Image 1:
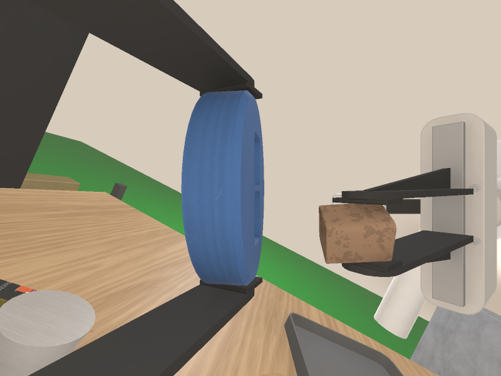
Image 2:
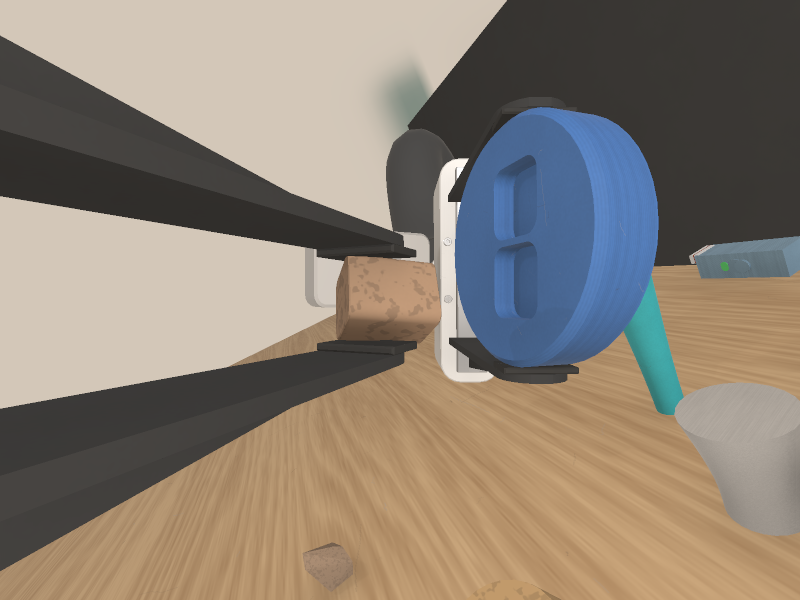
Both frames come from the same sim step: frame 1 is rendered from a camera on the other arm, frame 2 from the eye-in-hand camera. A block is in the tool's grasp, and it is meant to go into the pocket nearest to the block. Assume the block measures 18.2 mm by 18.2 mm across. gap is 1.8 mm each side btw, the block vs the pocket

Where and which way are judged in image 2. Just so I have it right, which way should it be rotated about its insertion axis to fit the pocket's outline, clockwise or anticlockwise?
Clockwise
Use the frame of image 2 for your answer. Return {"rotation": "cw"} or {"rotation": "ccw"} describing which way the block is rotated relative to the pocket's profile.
{"rotation": "ccw"}
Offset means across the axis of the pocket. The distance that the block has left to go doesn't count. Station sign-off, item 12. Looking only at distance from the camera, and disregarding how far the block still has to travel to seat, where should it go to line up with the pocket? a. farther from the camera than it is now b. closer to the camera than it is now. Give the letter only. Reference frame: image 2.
b
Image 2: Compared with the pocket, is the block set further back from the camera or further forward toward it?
Further back
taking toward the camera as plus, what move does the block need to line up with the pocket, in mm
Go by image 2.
+2.5 mm
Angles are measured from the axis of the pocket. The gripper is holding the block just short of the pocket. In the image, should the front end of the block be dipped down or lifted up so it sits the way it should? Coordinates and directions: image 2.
up
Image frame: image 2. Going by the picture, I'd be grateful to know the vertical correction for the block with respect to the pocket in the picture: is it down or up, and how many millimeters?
Up, 6.3 mm
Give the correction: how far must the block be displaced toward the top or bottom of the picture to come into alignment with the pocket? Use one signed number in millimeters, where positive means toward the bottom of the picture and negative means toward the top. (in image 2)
-6.3 mm
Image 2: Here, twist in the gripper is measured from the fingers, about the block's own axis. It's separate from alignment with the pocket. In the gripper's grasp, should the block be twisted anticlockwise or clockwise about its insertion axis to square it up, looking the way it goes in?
Clockwise
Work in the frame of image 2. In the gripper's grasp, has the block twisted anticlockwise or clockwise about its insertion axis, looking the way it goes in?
Anticlockwise
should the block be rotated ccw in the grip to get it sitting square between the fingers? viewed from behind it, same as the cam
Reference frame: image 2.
no
